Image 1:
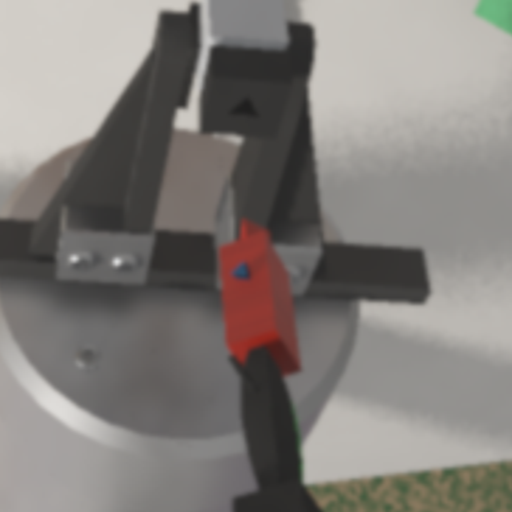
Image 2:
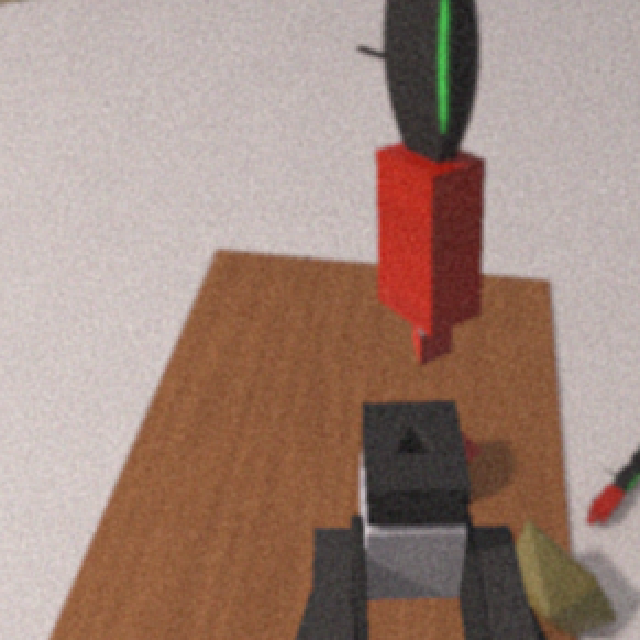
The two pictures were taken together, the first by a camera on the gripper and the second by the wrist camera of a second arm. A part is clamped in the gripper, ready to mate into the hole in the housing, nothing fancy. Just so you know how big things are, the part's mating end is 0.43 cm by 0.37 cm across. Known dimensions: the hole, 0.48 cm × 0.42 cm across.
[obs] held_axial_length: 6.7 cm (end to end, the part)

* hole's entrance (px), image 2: (413, 443)
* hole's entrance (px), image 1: (244, 109)
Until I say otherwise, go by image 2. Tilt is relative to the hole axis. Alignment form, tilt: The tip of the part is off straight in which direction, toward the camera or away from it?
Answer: The tip is off straight by 11° toward the camera.
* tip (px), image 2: (428, 354)
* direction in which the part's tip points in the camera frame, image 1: [-0.01, -0.57, 0.82]
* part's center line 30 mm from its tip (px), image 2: (429, 71)
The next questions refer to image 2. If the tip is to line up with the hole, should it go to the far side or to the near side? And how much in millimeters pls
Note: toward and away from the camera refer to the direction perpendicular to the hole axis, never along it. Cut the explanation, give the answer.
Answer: far side, 3.4 mm
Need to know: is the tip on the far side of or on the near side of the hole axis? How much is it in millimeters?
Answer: near side, 3.4 mm
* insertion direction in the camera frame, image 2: [0.02, 0.83, 0.55]
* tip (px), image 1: (251, 229)
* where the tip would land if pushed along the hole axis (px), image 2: (421, 469)
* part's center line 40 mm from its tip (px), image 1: (278, 492)
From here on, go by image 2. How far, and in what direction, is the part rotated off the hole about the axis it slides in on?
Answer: 32 degrees counterclockwise
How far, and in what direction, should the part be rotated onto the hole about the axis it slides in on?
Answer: 32 degrees clockwise
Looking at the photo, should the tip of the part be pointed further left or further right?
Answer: It should be pointed further left.
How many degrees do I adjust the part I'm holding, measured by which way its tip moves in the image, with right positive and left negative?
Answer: -3°
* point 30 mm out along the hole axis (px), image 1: (257, 287)
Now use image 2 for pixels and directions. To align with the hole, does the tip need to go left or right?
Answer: left
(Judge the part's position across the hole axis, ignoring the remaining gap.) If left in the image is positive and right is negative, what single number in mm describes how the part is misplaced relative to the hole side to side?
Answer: -1.0 mm
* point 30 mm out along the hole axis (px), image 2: (425, 246)
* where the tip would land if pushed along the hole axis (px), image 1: (243, 125)
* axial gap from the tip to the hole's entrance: 18.7 mm
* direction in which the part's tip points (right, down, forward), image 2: [0.04, 0.93, 0.37]
